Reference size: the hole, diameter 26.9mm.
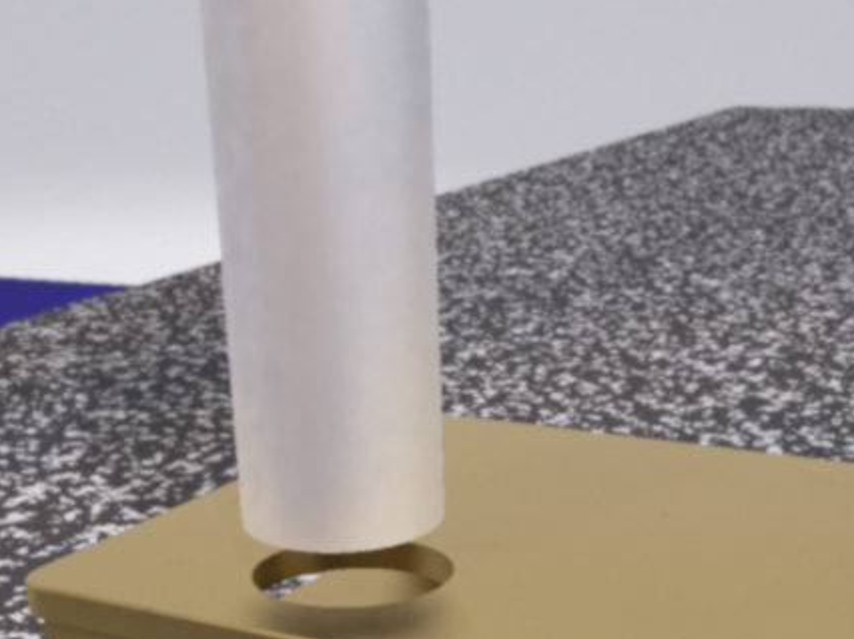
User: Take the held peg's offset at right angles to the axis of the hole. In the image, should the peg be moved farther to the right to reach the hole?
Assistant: Yes
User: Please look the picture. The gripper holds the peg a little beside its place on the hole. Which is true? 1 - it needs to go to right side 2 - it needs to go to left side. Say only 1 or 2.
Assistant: 1
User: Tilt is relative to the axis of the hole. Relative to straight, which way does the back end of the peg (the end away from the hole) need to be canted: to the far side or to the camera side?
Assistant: Far side
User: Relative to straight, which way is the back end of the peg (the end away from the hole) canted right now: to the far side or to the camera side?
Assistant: Camera side
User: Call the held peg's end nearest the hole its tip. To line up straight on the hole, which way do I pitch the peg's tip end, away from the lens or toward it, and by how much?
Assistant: Toward the lens, 2°
